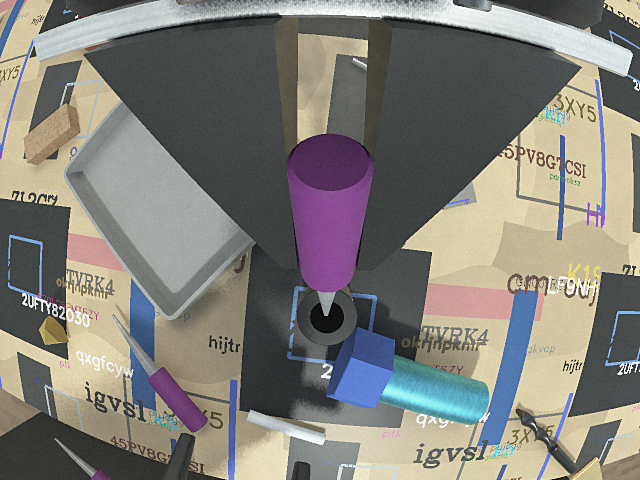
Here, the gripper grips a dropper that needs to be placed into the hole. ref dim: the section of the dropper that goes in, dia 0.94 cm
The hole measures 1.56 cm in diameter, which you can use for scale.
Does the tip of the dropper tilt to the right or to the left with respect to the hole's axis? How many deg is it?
Left, 1°

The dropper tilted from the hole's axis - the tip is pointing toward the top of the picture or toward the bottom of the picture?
Down

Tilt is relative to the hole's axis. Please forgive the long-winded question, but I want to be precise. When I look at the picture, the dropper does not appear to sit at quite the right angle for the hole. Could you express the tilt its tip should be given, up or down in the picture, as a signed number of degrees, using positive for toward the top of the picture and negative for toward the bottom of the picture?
+29°

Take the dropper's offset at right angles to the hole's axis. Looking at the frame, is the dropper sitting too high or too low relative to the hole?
Too high

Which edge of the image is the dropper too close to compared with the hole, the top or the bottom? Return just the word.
top

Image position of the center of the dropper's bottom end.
[325, 314]

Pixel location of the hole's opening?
[327, 317]

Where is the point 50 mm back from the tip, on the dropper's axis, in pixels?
[327, 267]

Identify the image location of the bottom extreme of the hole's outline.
[327, 333]

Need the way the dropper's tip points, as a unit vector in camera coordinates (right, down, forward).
[0.00, 0.49, 0.87]

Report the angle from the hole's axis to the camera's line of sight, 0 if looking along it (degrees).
14°

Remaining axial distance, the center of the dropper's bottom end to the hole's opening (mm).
Can't tell exactly from nearly end-on: roughly 0 to 16 mm. A side view would settle it.

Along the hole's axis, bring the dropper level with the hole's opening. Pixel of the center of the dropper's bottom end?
[326, 310]
